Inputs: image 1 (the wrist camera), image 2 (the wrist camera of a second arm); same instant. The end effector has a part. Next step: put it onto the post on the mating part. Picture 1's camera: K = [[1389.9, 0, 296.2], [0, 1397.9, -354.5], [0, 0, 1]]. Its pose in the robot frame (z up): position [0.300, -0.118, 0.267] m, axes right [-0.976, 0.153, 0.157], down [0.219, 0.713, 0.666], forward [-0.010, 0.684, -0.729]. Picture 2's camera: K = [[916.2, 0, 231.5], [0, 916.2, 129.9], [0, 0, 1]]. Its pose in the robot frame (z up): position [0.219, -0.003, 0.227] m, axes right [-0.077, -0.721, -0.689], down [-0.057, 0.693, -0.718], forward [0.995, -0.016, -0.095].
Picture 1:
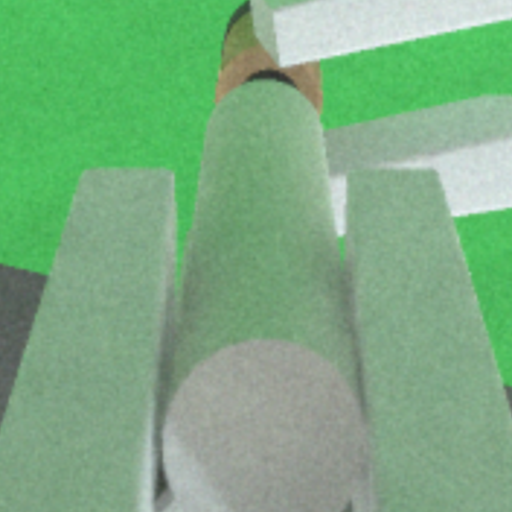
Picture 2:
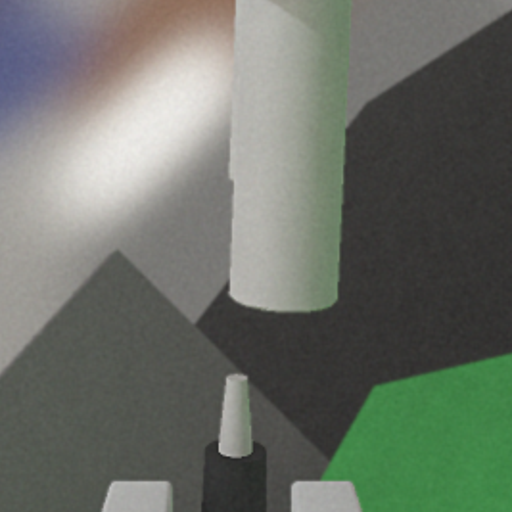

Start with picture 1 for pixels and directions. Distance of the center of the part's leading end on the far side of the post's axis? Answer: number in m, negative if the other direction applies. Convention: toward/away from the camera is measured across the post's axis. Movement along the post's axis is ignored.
-0.005

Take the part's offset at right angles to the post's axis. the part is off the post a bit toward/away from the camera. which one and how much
toward, 5 mm

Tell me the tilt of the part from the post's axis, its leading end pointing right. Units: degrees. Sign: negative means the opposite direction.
-1

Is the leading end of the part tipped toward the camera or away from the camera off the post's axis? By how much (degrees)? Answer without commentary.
away, 1°
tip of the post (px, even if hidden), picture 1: [265, 158]
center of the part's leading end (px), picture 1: [264, 139]
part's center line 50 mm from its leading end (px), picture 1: [264, 399]
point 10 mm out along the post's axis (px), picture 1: [262, 194]
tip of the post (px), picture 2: [237, 377]
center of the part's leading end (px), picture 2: [282, 297]
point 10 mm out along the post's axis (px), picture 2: [239, 282]
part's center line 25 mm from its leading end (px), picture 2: [293, 54]
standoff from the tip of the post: 0.009 m
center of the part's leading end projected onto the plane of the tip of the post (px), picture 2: [280, 381]
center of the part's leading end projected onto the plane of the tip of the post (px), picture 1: [266, 111]

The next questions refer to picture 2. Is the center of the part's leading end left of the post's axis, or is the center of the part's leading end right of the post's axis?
right

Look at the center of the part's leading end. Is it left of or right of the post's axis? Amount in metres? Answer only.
right, 0.005 m
